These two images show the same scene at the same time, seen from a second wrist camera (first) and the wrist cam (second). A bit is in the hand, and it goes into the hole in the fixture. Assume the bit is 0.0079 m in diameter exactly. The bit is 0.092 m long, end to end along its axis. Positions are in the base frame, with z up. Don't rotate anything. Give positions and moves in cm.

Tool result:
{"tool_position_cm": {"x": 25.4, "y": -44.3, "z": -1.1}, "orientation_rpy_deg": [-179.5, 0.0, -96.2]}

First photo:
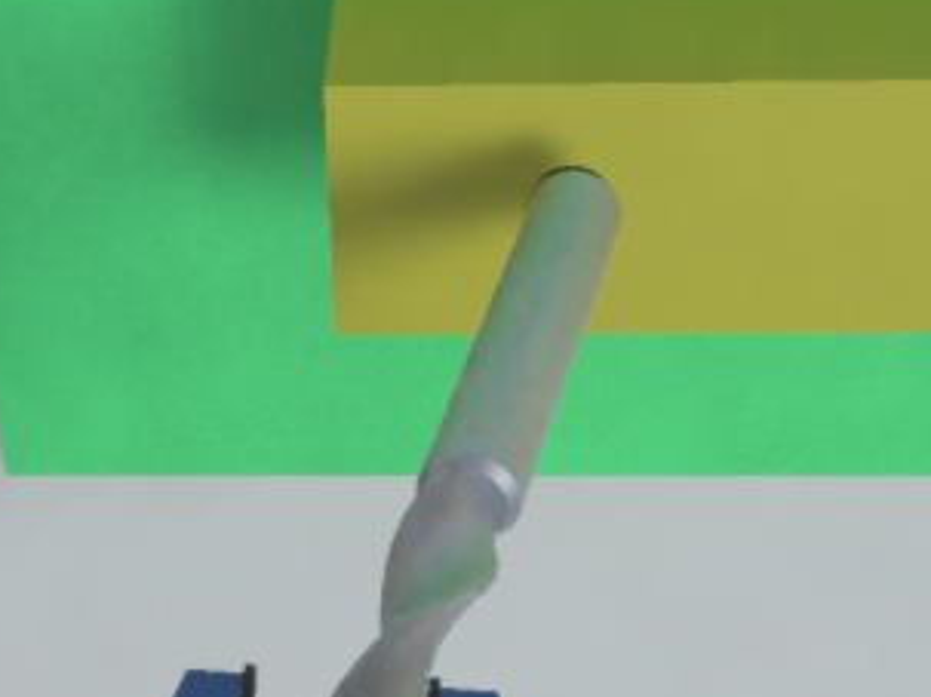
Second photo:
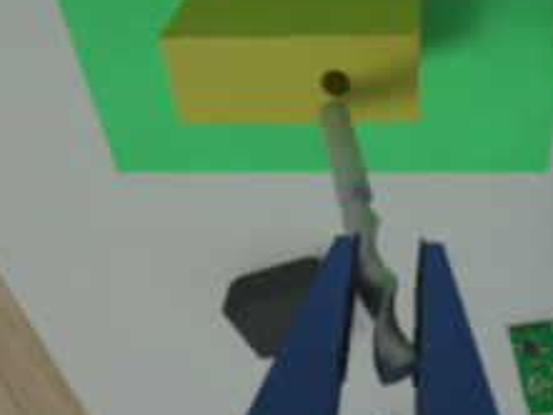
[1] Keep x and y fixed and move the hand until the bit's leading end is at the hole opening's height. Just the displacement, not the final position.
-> {"x": 0.0, "y": 0.0, "z": -0.8}

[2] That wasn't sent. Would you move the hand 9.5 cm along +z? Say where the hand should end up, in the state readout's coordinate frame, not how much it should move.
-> {"x": 25.4, "y": -44.3, "z": 8.4}
